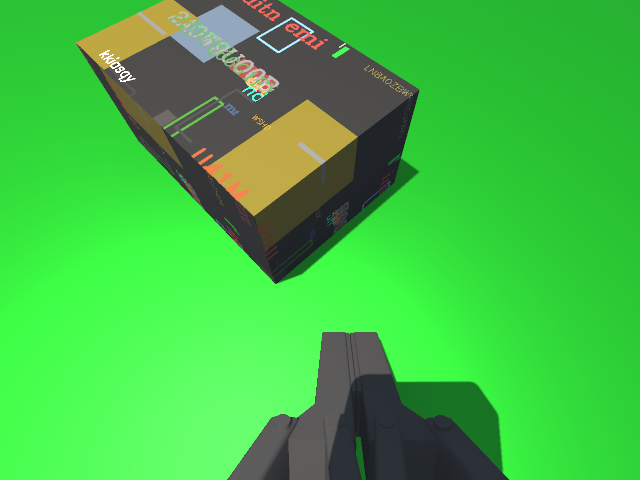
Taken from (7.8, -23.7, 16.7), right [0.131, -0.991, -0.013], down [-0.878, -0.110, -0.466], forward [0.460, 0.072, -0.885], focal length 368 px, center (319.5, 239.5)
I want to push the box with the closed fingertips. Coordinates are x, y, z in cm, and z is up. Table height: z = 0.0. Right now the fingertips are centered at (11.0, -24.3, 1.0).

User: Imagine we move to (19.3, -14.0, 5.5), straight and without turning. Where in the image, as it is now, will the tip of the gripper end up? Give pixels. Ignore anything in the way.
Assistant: (134, 104)

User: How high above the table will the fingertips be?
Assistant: 5.5 cm

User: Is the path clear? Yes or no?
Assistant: No
